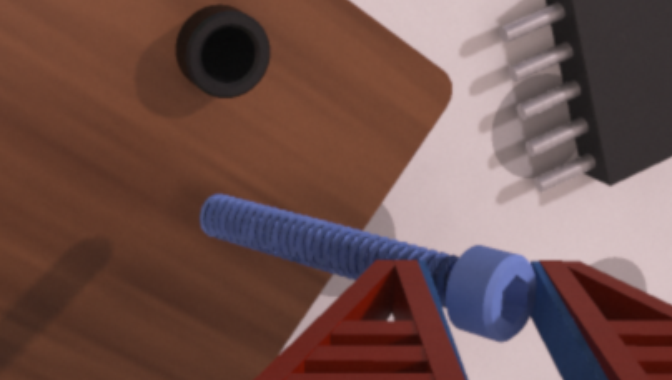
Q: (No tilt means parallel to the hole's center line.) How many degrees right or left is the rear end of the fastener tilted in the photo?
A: 24° right.
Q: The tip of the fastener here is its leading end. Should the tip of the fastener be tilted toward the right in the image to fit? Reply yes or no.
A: yes
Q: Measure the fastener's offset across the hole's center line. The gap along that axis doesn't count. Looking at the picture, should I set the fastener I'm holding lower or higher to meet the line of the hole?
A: higher
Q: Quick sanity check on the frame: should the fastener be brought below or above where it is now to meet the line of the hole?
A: Above
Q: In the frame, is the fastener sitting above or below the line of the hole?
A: Below
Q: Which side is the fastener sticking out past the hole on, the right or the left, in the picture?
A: left
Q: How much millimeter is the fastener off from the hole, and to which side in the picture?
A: 3.8 mm to the left
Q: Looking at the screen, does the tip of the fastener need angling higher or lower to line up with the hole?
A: Higher
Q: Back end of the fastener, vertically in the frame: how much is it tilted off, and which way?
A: 4°, up
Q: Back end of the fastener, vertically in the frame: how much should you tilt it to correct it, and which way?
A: 4°, down
